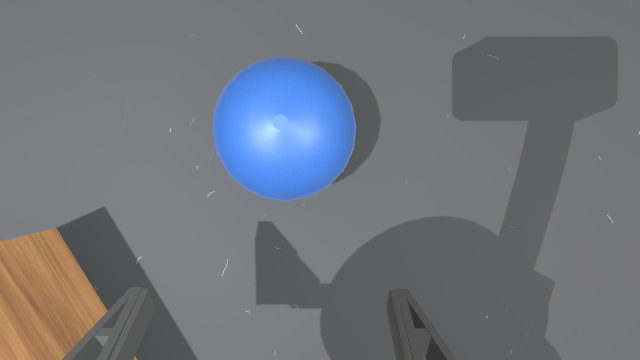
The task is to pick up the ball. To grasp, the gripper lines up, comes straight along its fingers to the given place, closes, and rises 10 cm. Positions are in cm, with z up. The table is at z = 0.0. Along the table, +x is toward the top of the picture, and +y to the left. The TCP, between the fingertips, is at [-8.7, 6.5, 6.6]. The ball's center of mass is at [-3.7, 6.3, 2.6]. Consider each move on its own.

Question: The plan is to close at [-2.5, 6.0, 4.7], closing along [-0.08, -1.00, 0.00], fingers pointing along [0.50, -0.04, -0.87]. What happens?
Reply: It slips out of the fingers as they lift.

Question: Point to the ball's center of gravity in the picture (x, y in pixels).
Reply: [285, 130]

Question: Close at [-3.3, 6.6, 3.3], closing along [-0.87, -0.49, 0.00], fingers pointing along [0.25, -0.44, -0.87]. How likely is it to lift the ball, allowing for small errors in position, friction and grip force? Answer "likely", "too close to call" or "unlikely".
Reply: likely

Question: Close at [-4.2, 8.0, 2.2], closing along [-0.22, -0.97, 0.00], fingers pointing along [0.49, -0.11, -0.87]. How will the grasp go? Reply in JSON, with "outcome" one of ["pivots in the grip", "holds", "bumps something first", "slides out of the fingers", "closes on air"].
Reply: {"outcome": "bumps something first"}
